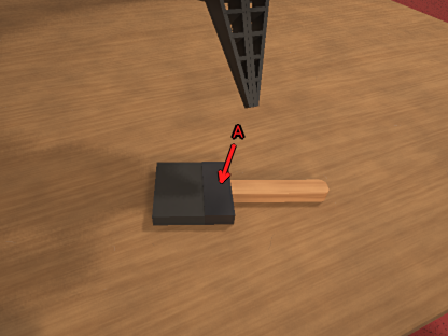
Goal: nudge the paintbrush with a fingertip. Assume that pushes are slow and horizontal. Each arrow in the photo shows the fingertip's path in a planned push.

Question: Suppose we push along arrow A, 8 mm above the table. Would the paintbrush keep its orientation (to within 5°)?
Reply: Yes.
